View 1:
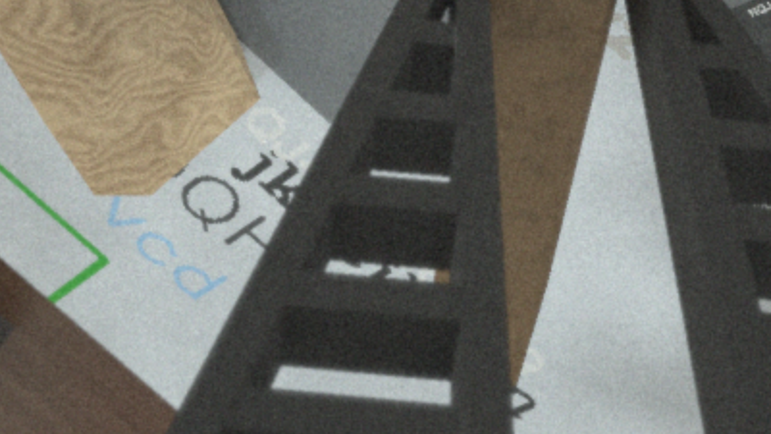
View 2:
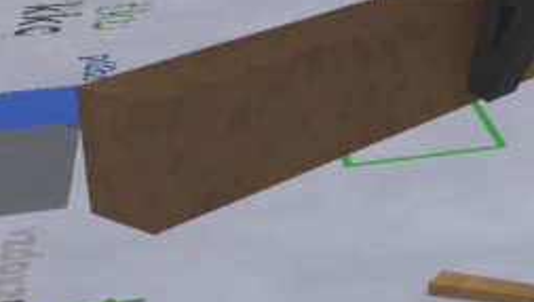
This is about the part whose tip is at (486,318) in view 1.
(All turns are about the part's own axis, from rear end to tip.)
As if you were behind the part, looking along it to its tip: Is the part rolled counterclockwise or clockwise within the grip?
clockwise
